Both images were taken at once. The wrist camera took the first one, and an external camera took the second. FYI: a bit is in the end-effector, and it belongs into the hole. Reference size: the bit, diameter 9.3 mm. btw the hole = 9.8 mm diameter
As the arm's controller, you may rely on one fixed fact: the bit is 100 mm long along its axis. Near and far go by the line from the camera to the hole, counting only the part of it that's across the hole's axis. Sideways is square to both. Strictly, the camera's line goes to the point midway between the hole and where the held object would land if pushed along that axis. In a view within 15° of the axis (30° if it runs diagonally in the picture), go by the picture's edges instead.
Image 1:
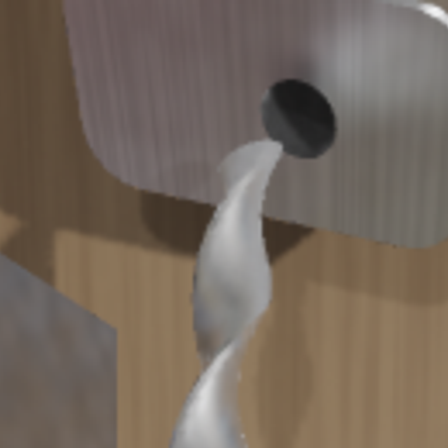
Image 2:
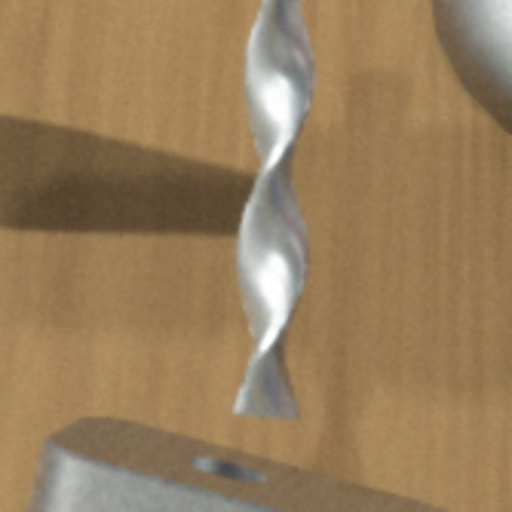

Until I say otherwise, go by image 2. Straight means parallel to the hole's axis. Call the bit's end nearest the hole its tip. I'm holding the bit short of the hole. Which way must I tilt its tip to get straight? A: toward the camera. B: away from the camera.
B
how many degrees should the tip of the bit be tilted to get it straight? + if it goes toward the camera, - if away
-18.4°
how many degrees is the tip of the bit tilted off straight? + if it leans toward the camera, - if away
+18.4°
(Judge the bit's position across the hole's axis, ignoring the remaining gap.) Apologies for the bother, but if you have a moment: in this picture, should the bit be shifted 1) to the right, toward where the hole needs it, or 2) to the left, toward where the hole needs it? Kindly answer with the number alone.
2
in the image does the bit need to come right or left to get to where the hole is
left
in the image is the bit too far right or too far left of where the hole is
too far right
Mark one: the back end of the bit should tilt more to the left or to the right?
right
